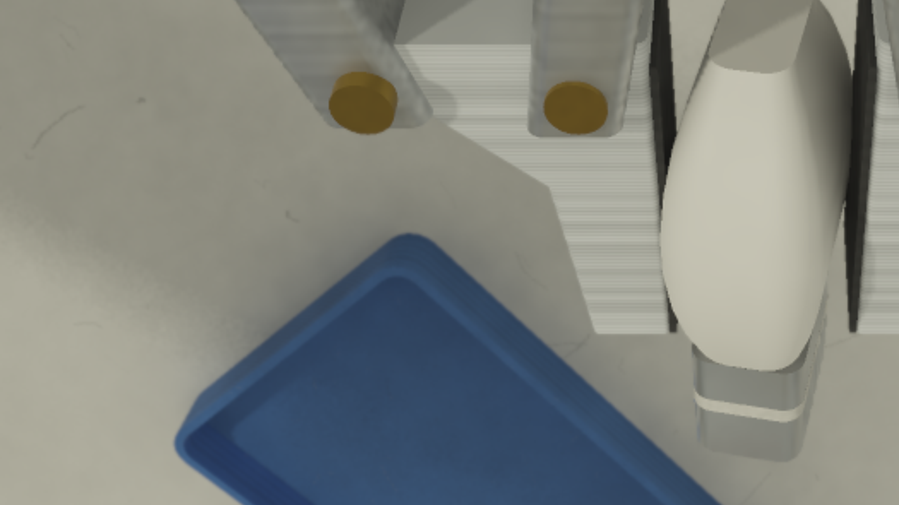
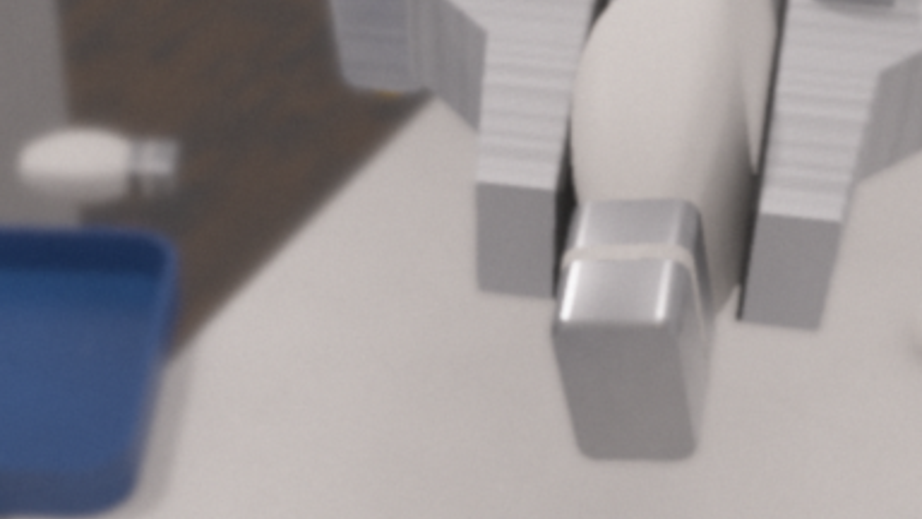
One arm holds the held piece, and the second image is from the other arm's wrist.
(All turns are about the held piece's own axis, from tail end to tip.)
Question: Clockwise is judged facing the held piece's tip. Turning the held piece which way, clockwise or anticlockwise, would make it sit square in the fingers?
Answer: clockwise

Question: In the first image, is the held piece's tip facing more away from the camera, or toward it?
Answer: away

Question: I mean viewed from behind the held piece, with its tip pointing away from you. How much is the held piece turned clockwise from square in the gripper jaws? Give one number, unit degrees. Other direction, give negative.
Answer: 11
